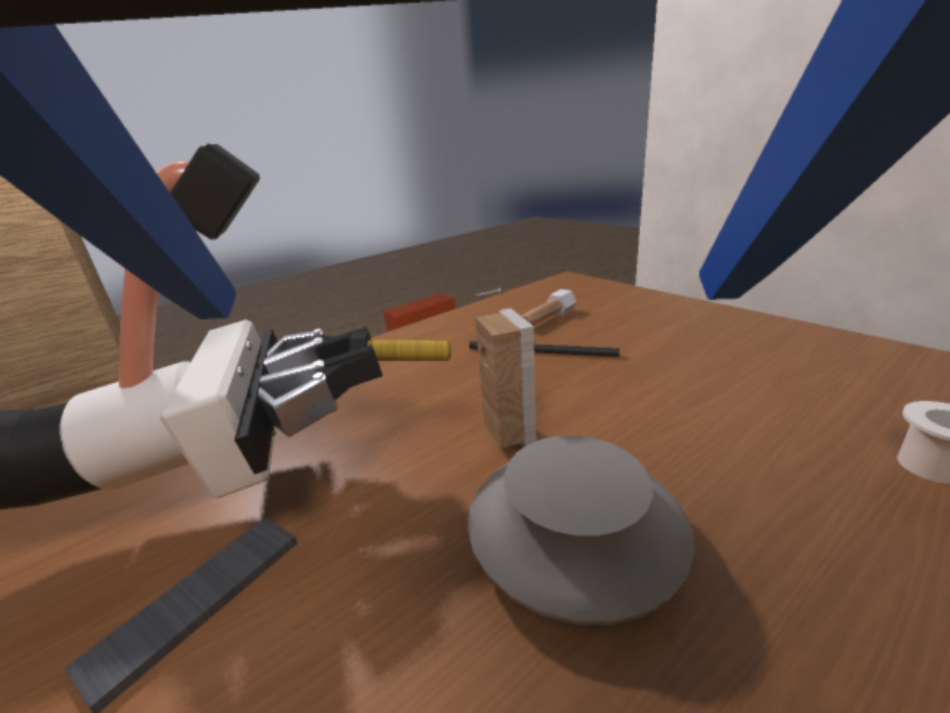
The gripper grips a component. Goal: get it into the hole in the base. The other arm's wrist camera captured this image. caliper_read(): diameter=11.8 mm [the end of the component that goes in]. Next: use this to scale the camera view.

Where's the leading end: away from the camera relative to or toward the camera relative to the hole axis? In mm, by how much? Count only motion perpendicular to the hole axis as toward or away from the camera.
Can't tell exactly from this view: somewhere between 8.0 mm toward and 6.0 mm away. I'd look again from closer, or from another side.

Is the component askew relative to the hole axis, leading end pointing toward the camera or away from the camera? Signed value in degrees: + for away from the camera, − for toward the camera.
-12

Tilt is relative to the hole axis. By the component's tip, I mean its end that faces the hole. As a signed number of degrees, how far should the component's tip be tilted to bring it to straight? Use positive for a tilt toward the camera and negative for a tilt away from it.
-12°

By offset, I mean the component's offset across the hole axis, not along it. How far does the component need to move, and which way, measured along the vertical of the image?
7.6 mm toward the bottom

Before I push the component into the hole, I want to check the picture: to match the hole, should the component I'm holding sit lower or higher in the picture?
lower

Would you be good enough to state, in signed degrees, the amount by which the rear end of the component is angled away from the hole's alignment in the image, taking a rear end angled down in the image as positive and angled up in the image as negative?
-13°

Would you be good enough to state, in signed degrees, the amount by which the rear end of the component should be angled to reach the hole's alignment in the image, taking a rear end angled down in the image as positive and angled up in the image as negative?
+13°
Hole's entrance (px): (484, 356)
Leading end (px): (450, 350)
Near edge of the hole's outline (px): (487, 356)
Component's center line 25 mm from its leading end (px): (407, 350)
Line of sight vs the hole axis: 74 degrees
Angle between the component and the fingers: 21 degrees

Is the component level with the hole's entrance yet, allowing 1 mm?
No
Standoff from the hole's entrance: 20.5 mm
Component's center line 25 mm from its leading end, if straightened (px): (408, 359)
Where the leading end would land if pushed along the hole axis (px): (484, 343)
